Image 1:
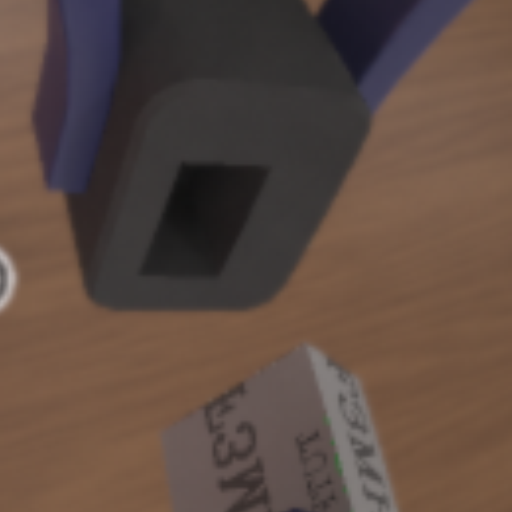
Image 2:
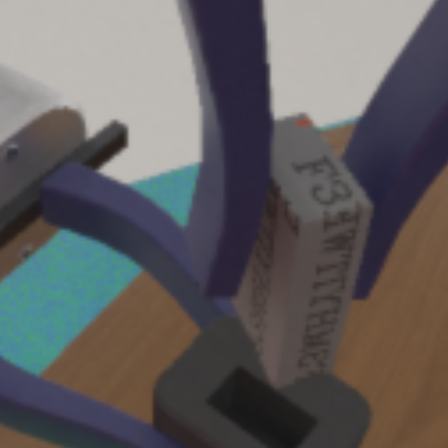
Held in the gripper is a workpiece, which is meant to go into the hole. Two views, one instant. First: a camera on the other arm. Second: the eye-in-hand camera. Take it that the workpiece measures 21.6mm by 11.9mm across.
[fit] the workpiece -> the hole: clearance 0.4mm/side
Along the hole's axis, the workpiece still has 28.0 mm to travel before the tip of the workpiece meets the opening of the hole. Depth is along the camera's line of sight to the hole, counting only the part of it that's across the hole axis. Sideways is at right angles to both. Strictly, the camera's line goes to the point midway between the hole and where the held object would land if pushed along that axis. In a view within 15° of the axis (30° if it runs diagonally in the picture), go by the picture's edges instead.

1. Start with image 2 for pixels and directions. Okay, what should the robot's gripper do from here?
Swing the workpiece's rear end 3° to the right, pivoting on its tip. Turn it 32° anticlockwise, as seen from its rear end. Then push it straight in.
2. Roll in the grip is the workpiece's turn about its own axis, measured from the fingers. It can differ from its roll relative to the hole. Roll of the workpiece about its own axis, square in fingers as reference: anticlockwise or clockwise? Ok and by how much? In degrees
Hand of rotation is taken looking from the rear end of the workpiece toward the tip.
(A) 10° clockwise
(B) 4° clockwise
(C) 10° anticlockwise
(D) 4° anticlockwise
C
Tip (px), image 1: [258, 403]
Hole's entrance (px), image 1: [202, 224]
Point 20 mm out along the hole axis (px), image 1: [240, 347]
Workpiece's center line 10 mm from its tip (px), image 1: [276, 478]
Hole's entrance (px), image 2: [262, 411]
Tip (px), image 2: [280, 335]
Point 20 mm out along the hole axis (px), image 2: [275, 360]
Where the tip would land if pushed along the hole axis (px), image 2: [261, 410]
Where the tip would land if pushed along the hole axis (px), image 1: [204, 222]
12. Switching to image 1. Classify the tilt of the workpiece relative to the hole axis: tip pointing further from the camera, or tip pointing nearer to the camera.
Further
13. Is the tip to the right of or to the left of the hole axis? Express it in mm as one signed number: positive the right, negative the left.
+0.3
